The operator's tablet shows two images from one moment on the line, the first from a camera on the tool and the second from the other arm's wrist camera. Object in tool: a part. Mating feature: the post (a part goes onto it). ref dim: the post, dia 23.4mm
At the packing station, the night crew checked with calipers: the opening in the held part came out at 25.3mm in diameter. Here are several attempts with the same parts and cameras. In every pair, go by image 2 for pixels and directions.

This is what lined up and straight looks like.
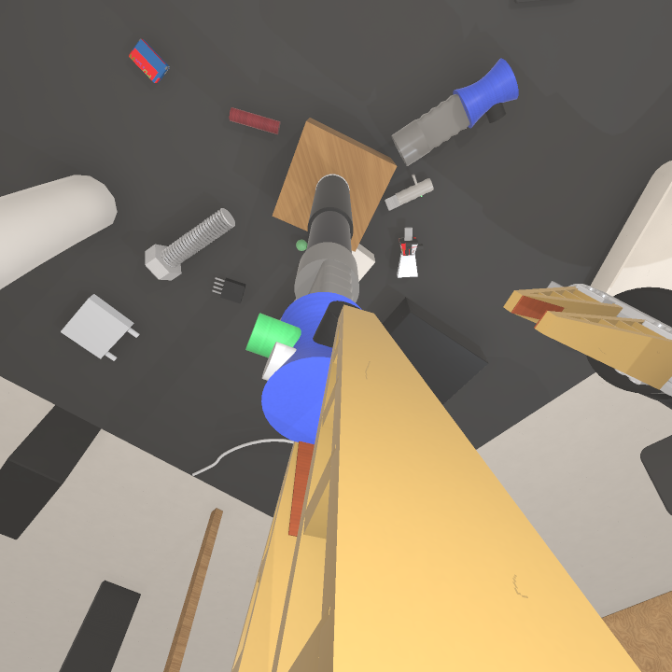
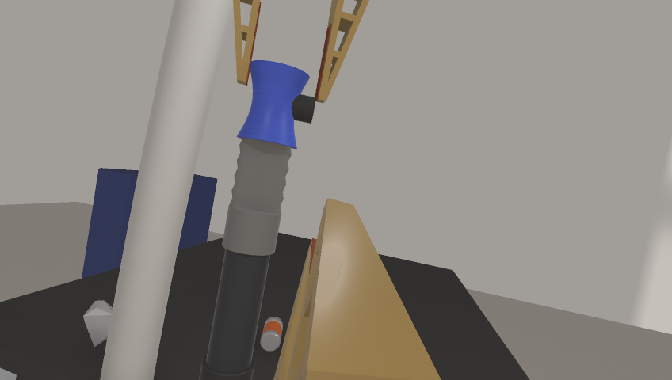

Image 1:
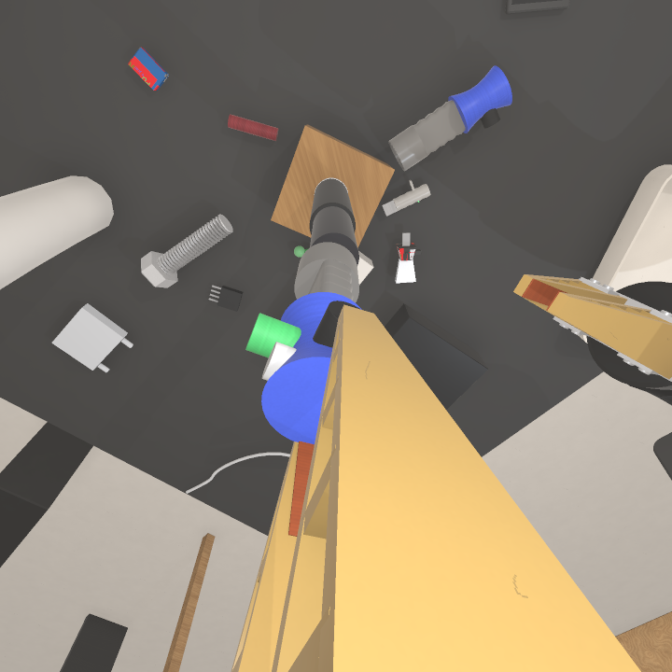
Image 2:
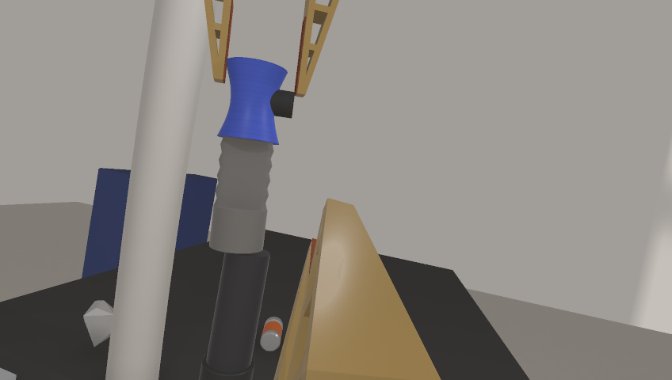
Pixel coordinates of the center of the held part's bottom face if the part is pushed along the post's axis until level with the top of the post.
(236, 249)
